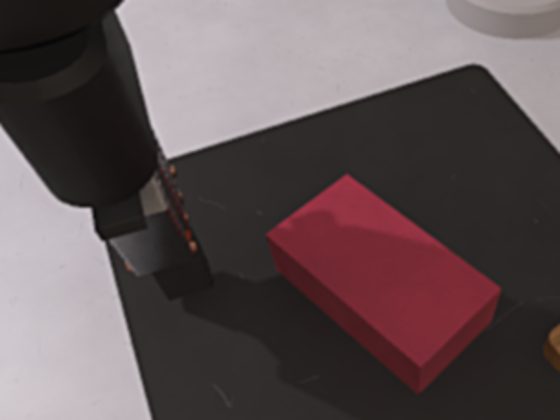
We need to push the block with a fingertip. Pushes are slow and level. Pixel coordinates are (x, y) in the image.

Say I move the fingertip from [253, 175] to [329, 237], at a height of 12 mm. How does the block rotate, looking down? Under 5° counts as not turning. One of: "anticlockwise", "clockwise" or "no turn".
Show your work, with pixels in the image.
In the image, it goes mostly right.
The center of mass is at [380, 278].
The push's line passes through the center of mass.
Pushing right, through the center of mass, slides it with almost no turn.
Answer: no turn
